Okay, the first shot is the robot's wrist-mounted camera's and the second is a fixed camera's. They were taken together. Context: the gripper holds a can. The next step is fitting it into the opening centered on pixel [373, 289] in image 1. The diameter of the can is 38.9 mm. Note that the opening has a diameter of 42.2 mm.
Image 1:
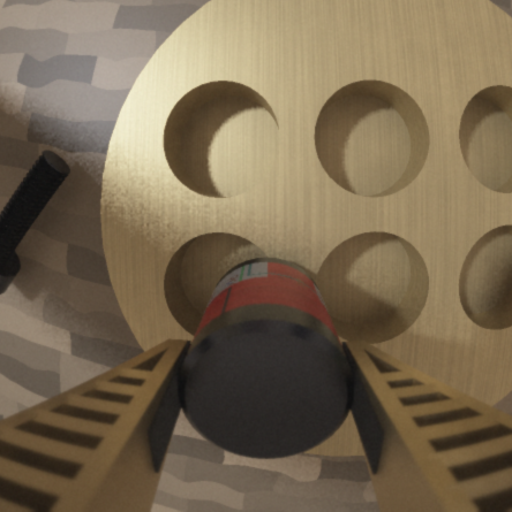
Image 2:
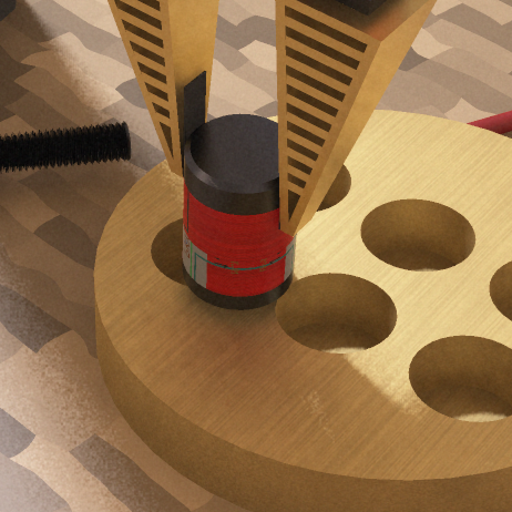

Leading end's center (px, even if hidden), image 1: (266, 308)
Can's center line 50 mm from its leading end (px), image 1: (266, 383)
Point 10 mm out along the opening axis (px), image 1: (379, 297)
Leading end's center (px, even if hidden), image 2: (237, 273)
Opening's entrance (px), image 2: (336, 312)
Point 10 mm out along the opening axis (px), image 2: (338, 290)
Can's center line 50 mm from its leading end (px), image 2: (242, 167)
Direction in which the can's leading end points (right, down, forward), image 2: [-0.06, 0.67, 0.74]
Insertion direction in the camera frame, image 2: [-0.05, 0.74, 0.67]
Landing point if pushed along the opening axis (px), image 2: (237, 277)
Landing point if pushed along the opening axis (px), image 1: (266, 307)
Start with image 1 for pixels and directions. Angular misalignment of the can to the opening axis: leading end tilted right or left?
Left
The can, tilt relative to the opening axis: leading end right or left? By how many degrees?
Left, 2°
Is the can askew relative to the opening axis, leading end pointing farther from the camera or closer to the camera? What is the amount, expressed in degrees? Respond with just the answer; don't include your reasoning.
Closer, 5°
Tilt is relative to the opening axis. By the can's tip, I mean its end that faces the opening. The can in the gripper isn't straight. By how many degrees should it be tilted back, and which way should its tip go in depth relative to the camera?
5°, tip away from the camera
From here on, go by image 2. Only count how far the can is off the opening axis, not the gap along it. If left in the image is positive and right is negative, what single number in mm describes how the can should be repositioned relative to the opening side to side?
-35.0 mm
